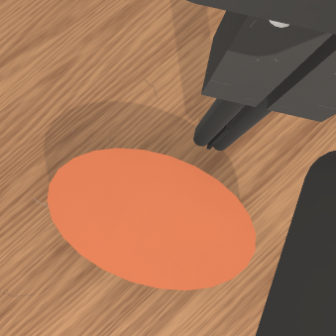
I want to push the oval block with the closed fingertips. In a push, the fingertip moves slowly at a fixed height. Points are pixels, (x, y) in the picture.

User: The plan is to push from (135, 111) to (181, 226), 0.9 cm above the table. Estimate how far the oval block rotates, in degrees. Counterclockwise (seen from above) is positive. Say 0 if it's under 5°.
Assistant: -22
